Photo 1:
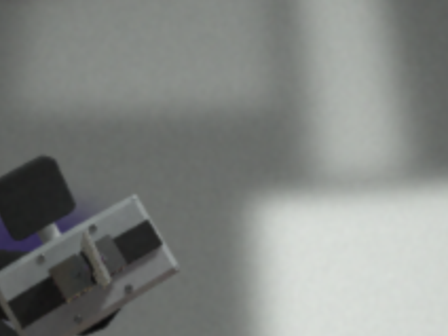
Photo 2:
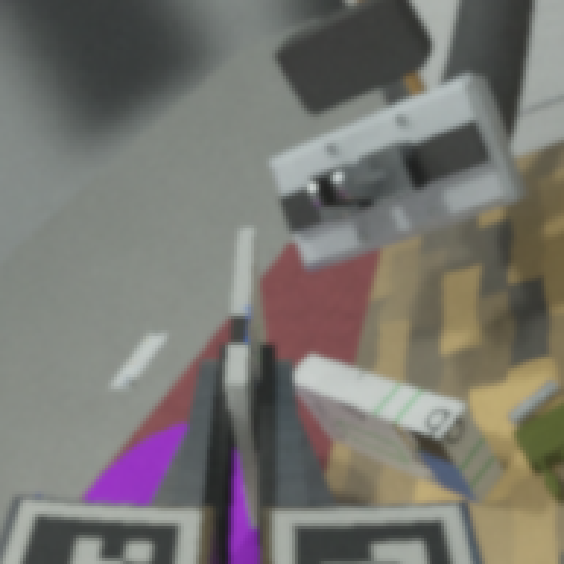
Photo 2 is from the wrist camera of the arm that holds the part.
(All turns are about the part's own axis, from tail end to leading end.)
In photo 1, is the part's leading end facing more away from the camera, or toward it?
Toward

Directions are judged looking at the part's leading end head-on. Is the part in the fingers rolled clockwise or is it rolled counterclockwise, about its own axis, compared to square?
Clockwise
